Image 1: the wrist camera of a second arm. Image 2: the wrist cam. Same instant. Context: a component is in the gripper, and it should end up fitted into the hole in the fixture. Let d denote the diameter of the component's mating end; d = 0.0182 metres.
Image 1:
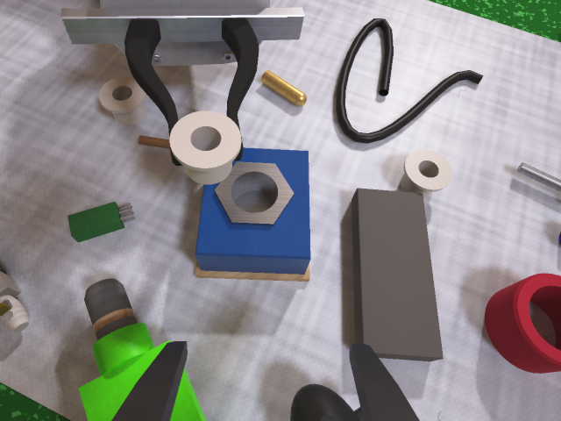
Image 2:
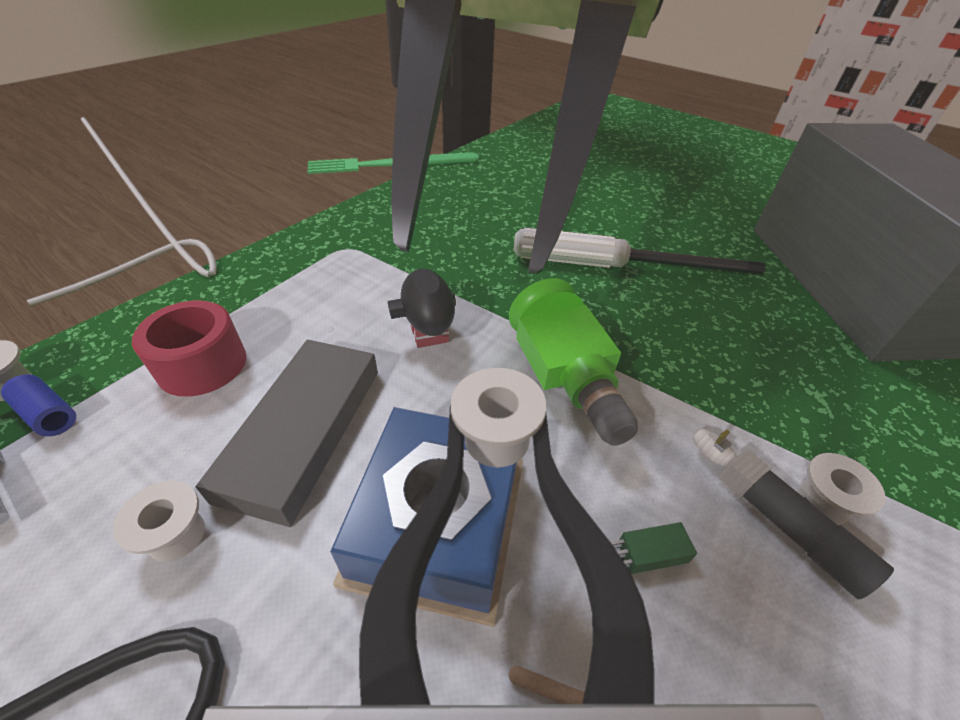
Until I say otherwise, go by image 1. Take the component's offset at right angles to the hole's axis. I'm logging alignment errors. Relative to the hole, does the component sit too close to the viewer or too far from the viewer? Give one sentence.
It sits too close to the viewer.

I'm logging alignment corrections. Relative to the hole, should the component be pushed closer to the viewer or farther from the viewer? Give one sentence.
It should be pushed farther from the viewer.

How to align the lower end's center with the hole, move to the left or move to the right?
right

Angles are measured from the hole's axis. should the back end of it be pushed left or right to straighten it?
left

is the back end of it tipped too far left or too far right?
right
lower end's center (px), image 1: (208, 164)
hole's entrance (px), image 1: (254, 191)
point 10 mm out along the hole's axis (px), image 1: (254, 180)
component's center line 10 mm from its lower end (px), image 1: (207, 149)
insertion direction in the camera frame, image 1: [-0.06, 0.46, 0.89]
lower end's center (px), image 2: (497, 439)
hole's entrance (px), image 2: (436, 486)
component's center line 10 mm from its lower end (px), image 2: (497, 417)
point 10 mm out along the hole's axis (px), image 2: (435, 470)
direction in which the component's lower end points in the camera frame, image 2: [0.01, 0.70, 0.71]
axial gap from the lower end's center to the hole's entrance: 27.1 mm
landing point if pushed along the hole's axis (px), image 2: (492, 487)
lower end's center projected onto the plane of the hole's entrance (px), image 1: (214, 197)

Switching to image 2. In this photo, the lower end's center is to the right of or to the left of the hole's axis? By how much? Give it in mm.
18.0 mm right

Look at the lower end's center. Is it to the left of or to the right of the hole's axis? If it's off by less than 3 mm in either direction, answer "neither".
right

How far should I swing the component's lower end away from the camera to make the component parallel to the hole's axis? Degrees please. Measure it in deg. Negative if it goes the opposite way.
0
